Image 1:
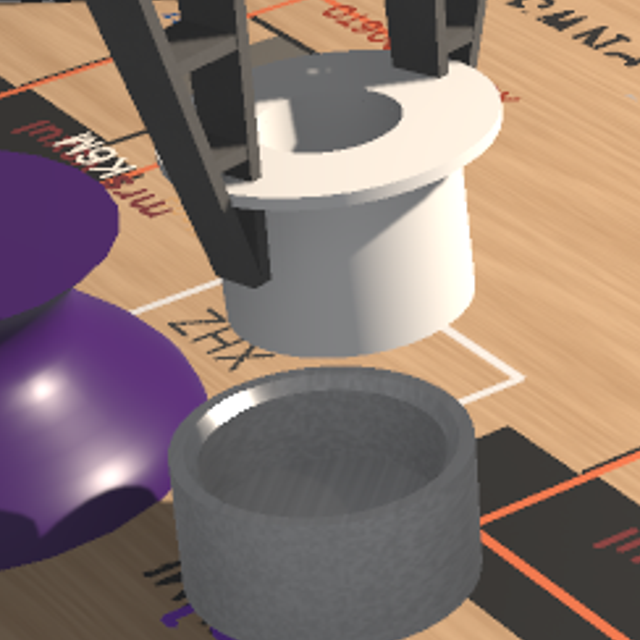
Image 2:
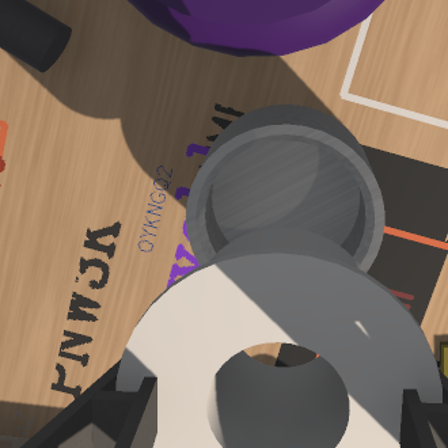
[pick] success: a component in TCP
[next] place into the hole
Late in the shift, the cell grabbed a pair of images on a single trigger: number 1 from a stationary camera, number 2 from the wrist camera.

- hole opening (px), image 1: (321, 442)
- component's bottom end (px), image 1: (350, 297)
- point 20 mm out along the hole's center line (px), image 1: (311, 332)
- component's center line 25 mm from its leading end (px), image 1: (330, 147)
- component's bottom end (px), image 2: (283, 316)
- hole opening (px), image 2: (285, 221)
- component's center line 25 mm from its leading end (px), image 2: (278, 391)
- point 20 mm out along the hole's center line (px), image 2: (283, 257)
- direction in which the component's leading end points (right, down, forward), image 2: [0.03, -0.17, 0.99]
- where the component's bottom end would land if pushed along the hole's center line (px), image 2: (285, 254)
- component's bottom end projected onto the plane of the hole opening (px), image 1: (363, 459)
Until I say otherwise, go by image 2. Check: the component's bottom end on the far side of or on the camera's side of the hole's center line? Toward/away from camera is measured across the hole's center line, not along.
far side
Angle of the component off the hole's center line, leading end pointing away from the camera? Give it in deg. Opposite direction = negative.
+3
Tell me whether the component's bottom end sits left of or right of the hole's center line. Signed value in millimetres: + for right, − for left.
0
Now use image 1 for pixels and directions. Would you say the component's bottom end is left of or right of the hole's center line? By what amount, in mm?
right, 6 mm
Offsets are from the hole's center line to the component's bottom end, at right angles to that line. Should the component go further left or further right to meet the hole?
left
